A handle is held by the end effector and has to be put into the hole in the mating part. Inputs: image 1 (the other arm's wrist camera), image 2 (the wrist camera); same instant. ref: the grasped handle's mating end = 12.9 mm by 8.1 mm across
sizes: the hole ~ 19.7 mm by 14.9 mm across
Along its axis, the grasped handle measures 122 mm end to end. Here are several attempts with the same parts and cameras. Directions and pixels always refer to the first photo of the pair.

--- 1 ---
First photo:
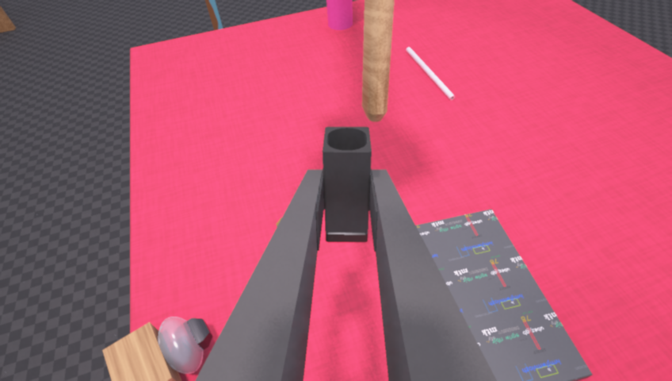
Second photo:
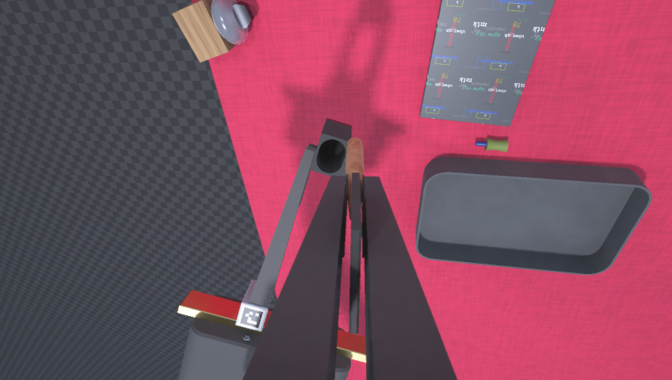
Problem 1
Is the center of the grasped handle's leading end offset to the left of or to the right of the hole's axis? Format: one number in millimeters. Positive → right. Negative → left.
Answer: 10
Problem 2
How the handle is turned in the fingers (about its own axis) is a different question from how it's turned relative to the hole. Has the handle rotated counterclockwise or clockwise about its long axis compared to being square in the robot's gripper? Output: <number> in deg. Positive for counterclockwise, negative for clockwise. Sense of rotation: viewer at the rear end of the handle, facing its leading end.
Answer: 0

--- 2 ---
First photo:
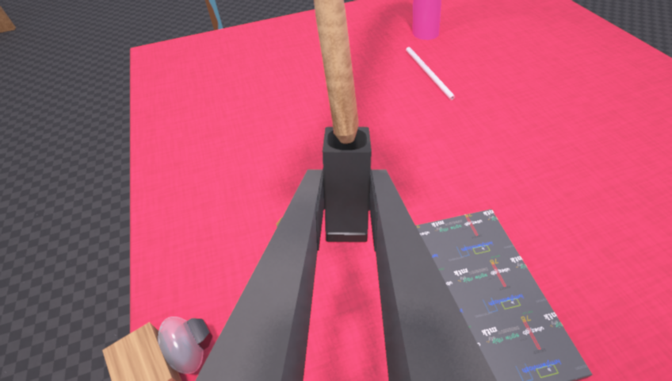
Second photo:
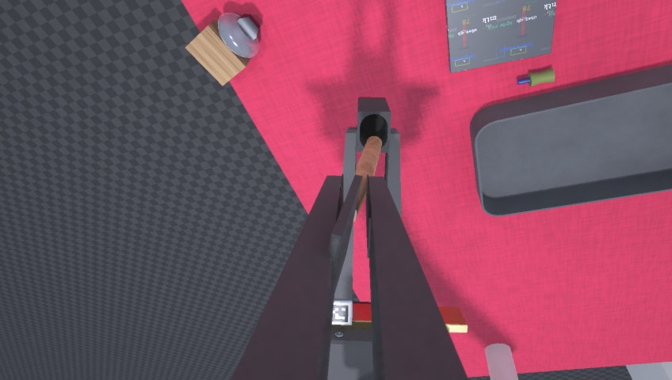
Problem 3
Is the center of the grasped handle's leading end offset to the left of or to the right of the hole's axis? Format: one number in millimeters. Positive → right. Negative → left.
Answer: 0
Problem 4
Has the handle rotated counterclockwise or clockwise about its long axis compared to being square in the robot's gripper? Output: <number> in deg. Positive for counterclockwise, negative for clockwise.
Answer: -9

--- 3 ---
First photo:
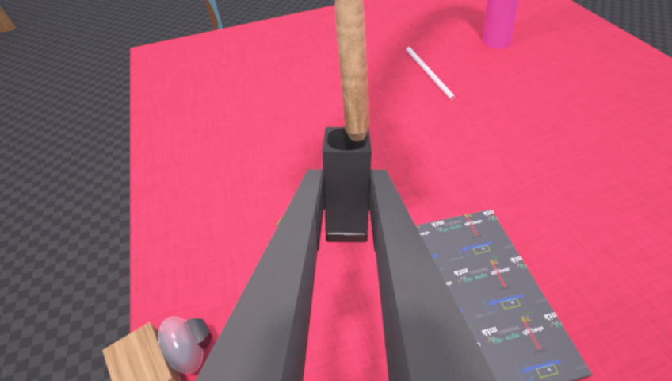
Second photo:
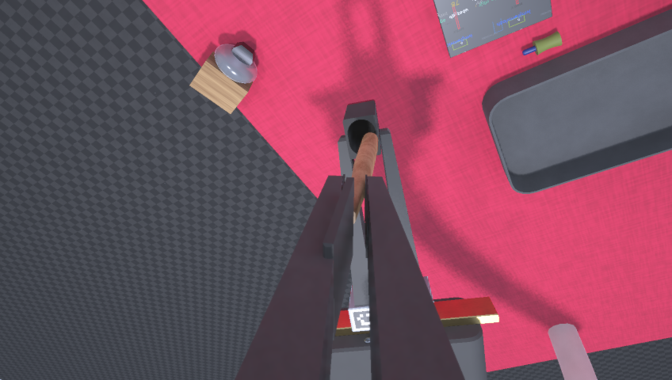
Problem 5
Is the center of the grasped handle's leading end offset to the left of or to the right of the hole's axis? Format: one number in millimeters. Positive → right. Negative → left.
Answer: 4
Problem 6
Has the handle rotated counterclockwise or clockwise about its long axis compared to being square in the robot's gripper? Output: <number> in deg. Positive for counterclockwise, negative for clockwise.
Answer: 0

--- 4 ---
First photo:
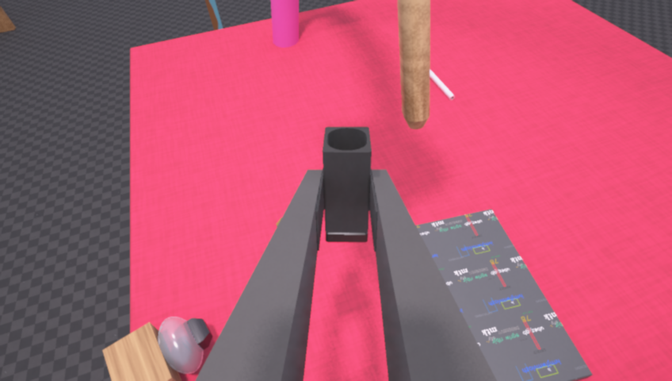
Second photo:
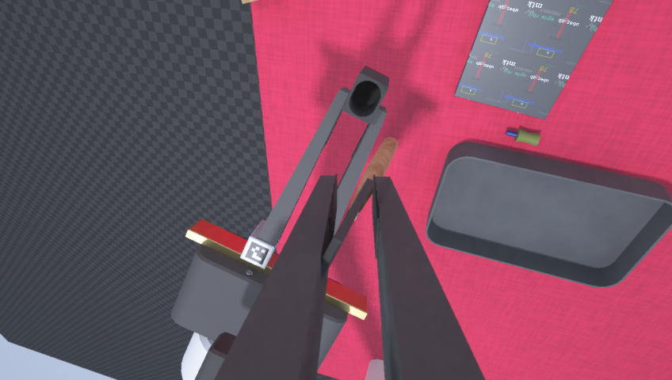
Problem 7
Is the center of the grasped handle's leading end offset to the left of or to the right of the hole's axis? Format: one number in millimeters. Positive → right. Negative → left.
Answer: 24
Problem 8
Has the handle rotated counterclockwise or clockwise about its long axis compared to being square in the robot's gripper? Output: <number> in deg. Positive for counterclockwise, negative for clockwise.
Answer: -24

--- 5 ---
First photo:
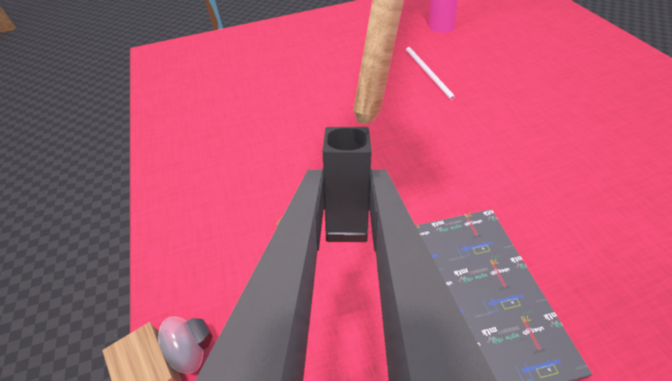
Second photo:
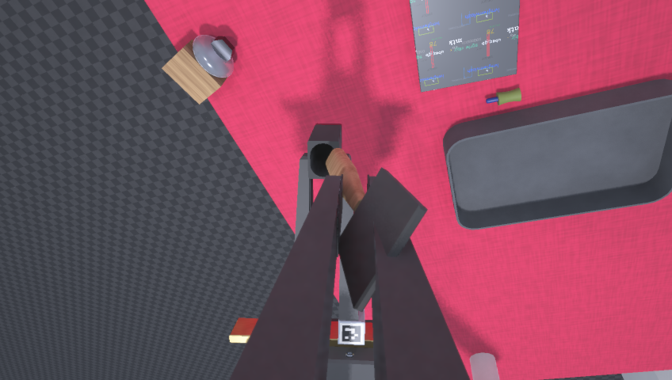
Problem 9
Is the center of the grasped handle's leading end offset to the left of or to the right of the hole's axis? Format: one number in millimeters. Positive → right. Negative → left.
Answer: 7
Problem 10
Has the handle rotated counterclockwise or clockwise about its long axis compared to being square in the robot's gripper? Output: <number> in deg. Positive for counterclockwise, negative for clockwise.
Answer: -29

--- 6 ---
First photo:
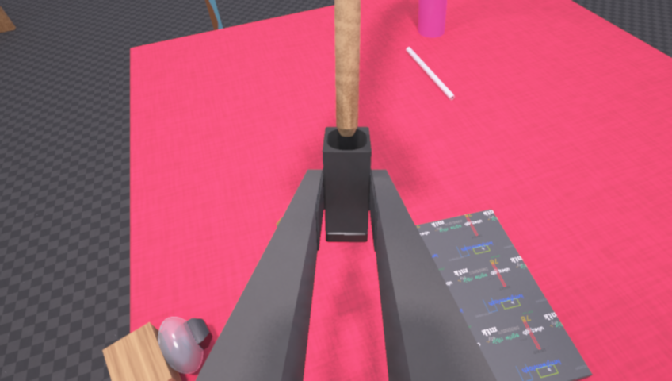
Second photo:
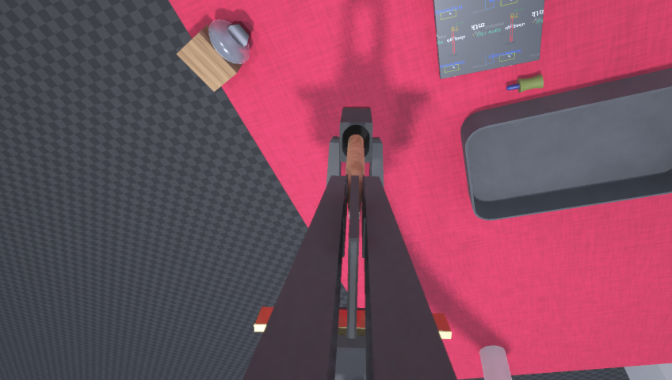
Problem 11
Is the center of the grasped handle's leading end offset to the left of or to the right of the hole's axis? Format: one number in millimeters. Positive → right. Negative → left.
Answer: 0
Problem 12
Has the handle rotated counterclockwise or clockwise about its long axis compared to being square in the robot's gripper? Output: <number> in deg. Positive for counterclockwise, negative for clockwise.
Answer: 0
